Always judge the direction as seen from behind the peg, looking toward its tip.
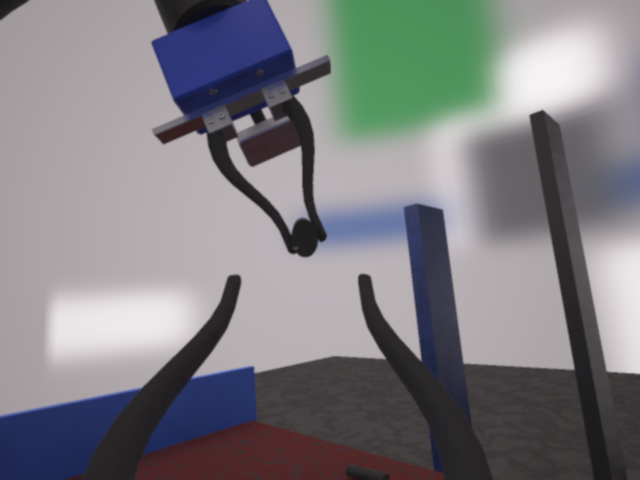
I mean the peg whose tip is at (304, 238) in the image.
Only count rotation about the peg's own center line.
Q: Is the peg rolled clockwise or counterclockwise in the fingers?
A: Counterclockwise

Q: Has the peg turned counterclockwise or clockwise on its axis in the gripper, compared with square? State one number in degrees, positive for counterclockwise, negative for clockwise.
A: +20
